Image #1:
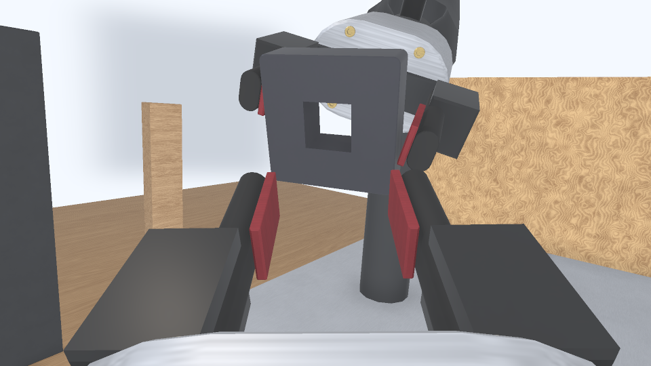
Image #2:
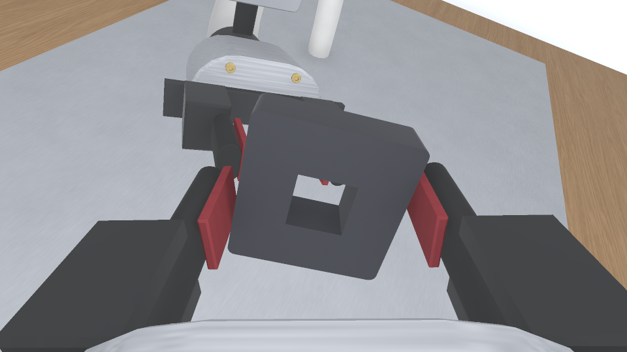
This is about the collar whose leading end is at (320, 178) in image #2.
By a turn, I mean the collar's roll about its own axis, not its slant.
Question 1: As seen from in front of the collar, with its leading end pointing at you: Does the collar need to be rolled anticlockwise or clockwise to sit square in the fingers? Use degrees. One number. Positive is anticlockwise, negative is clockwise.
-15.3
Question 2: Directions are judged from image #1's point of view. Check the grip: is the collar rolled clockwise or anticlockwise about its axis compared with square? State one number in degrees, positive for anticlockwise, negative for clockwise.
15.3
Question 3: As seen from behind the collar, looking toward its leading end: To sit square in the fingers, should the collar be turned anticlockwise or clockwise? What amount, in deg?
15.3° anticlockwise
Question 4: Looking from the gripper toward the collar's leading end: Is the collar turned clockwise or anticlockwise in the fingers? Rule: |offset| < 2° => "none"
Clockwise
